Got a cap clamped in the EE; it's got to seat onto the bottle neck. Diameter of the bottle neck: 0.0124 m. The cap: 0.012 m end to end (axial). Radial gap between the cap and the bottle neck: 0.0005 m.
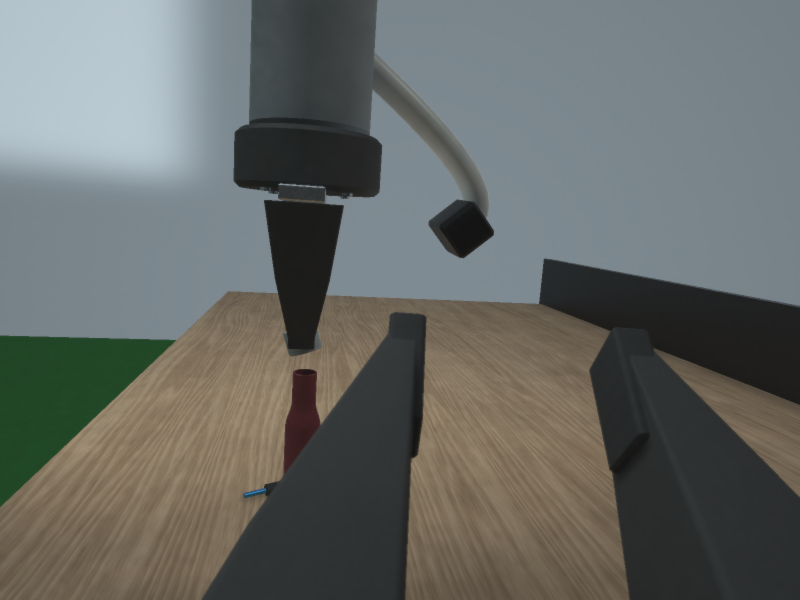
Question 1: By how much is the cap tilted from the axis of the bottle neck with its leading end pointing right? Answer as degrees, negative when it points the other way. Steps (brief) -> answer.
Leading end at (305, 351)
10 mm back along its center line: (300, 333)
If it were straight, that would be at (306, 332)
The difference has a component of 5.9 px left
At about 1.98 px/mm, that's 5.9 / 1.98 = 3.0 mm
Its back end leans asin(3.0 / 10) = 17° that way, so its leading end points right
Final answer: +17
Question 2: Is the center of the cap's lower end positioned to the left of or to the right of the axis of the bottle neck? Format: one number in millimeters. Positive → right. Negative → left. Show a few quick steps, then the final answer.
Leading end at (305, 351), bottle neck at (305, 372)
Gap along the axis ≈ 10.8 mm
Pushed straight on, it lands at (305, 371)
Its miss has a component of 0.0 px right
Scale that way ≈ 1.96 px/mm
Offset = 0.0 / 1.96 = 0.0 mm
Final answer: 0.0
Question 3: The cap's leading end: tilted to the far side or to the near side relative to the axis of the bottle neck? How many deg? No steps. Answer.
Near side, 8 deg
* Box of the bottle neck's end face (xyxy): [292, 368, 317, 375]
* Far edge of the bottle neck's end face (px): (305, 368)
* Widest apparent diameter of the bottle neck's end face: 24 px
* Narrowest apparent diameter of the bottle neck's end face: 7 px
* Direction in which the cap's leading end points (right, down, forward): [0.26, 0.97, 0.05]
